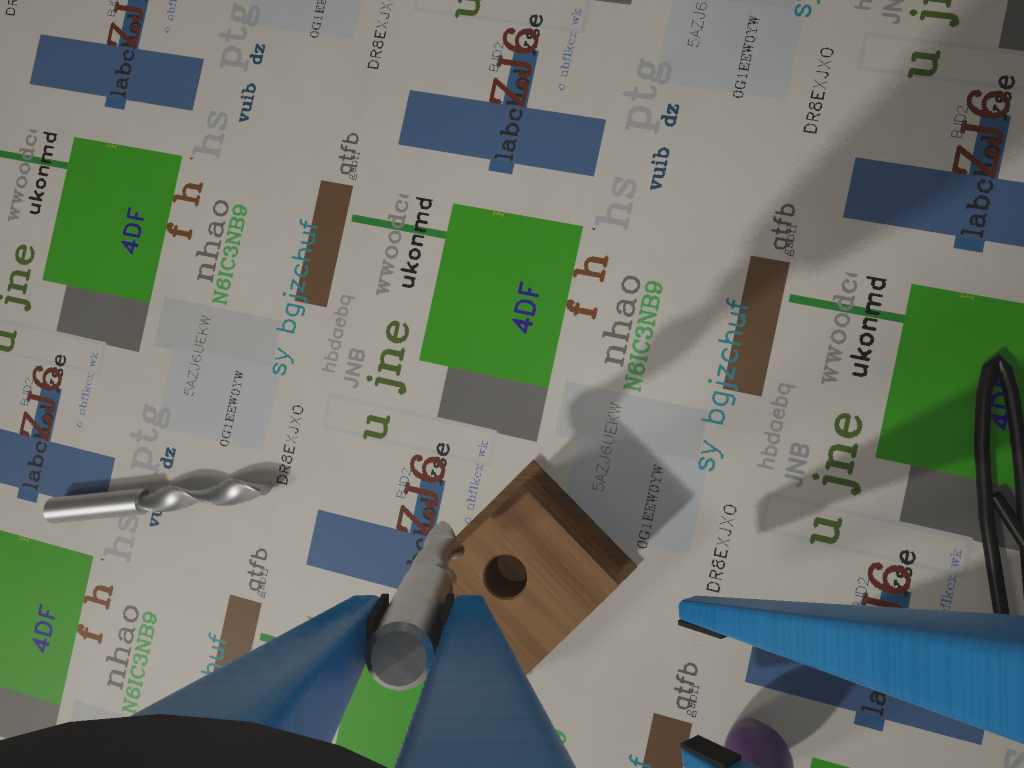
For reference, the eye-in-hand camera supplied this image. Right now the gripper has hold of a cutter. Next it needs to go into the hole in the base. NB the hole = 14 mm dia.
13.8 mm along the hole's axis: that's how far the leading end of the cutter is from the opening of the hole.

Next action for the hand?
Swing the cutter's rear end 9° to the left and 3° toward the top of the picture, pivoting on its leading end. Move the cutter 16 mm to the right and 14 mm toward the bottom of the picture. Then guide it straight in.
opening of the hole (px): [505, 576]
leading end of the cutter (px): [447, 539]
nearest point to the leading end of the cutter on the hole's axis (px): [498, 586]
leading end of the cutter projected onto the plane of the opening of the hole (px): [457, 532]
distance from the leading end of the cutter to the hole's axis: 21 mm
